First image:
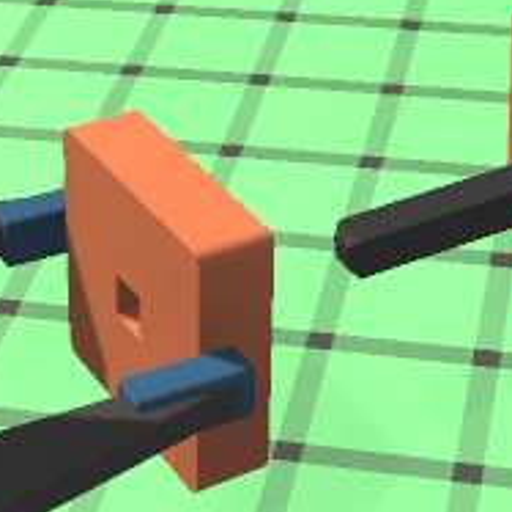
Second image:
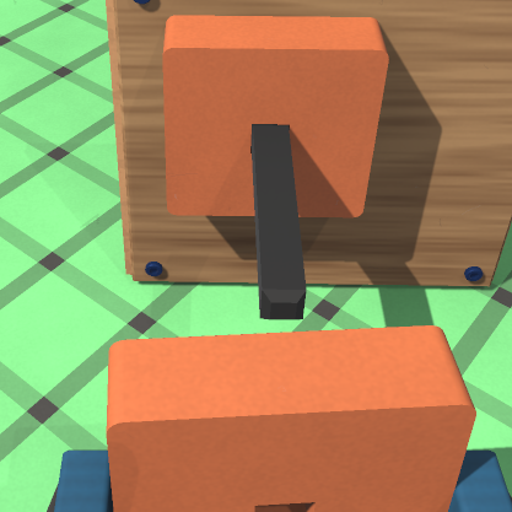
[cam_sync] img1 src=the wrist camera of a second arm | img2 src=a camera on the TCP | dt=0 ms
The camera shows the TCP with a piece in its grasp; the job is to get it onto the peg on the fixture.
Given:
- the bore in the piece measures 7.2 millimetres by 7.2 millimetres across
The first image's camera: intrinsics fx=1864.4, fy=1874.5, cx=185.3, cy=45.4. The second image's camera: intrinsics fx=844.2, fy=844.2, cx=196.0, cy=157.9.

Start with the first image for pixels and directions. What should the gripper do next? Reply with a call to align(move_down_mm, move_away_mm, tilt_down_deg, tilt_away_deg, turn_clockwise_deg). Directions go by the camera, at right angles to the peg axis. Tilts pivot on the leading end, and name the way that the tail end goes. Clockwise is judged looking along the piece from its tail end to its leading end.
align(2.1, -2.3, 0, 6, 0)
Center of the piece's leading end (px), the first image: (200, 283)
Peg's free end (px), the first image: (341, 252)
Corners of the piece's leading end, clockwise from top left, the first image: (133, 104), (276, 233), (269, 471), (136, 325)
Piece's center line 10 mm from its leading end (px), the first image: (140, 303)
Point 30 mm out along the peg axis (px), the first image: (159, 312)
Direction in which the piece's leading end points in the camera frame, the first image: [0.87, -0.22, 0.44]
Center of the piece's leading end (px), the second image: (270, 437)
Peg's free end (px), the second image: (283, 311)
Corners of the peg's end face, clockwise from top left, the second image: (271, 302), (297, 303), (295, 320), (269, 319)
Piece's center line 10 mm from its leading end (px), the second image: (281, 506)
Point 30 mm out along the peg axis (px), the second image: (297, 495)
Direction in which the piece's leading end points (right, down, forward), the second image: [-0.06, -0.57, 0.82]
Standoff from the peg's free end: 22.0 mm
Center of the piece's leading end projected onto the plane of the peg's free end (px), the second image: (263, 310)
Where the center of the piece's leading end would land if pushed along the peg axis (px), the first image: (331, 241)
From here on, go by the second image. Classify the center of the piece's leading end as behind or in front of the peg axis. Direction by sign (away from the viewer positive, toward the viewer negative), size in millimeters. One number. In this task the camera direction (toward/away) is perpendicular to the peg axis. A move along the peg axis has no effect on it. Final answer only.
-0.5
